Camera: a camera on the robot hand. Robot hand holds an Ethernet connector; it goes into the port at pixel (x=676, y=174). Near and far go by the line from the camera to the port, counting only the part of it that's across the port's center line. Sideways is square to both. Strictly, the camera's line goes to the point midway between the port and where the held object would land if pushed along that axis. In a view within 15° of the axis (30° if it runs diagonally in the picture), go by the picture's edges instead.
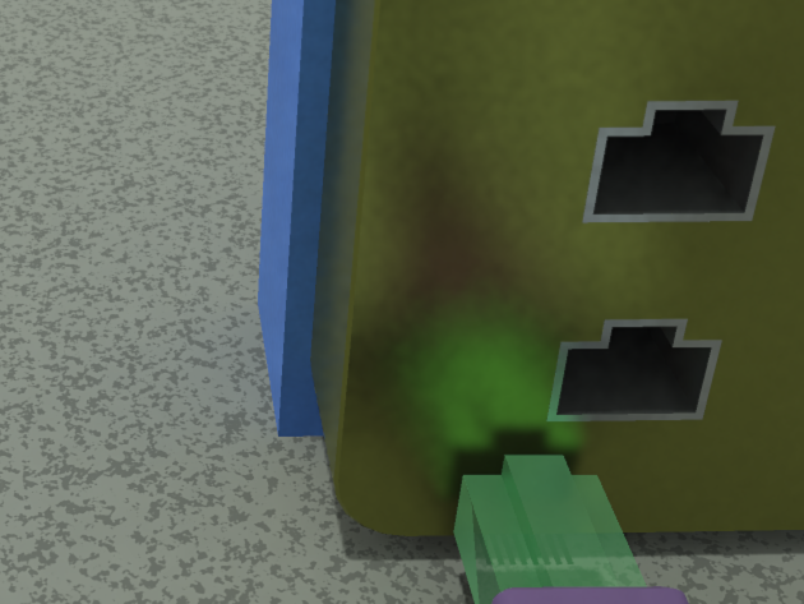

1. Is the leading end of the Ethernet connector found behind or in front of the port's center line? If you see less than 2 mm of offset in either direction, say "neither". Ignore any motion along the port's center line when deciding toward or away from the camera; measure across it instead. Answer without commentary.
behind

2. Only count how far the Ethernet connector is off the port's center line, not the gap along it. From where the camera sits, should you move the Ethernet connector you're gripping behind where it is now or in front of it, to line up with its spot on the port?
In front

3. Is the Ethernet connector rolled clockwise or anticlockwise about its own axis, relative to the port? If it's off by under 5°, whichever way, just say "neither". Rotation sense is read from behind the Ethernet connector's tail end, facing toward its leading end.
neither

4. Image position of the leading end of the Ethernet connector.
[523, 501]

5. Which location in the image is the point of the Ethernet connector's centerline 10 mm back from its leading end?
[556, 591]

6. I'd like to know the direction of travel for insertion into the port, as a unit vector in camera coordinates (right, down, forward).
[-0.03, -0.47, 0.88]

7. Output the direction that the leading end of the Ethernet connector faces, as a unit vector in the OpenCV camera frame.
[-0.03, -0.47, 0.88]

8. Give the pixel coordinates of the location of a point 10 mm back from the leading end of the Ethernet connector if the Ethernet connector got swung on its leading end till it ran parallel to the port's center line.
[556, 591]

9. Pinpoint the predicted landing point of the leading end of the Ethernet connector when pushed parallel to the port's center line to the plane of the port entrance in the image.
[518, 487]

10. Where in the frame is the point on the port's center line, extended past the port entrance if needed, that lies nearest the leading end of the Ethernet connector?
[685, 186]
